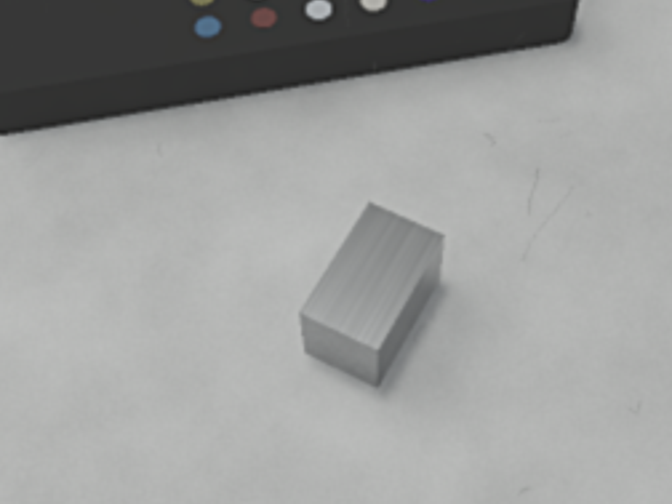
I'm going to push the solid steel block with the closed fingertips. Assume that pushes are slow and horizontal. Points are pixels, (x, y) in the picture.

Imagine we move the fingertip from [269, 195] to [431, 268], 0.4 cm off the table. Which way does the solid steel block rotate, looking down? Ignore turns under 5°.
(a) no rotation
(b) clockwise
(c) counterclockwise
b
